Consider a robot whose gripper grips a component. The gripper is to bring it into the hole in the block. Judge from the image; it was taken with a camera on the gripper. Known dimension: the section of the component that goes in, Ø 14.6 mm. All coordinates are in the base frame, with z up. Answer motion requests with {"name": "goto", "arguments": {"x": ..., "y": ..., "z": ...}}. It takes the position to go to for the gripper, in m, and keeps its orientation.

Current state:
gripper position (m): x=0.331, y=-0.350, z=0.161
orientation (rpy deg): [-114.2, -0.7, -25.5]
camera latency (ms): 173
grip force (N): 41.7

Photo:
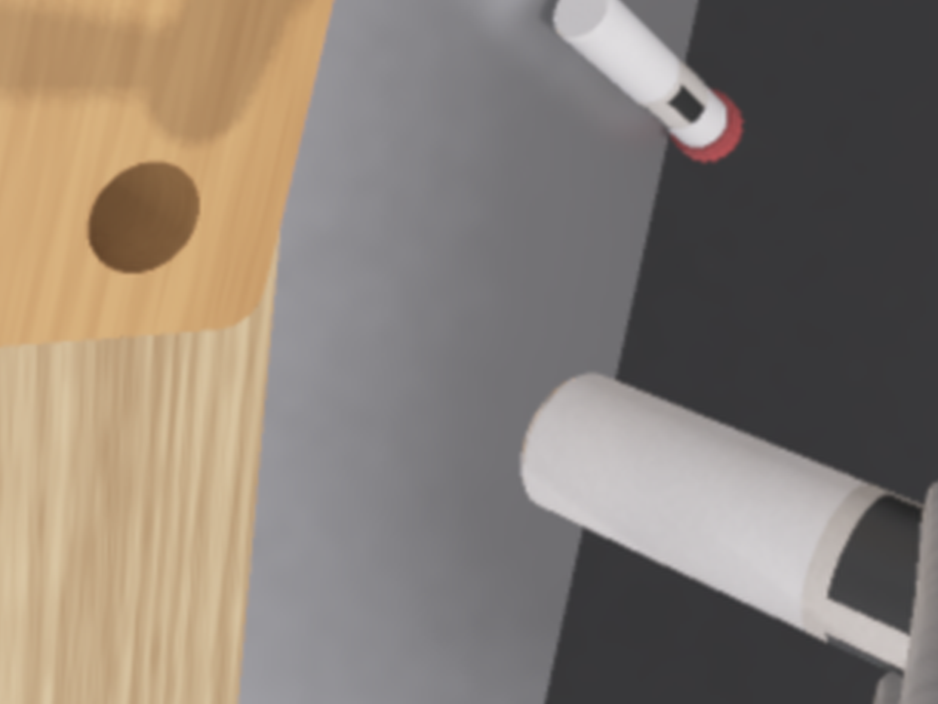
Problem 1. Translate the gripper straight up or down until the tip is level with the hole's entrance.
{"name": "goto", "arguments": {"x": 0.331, "y": -0.350, "z": 0.089}}
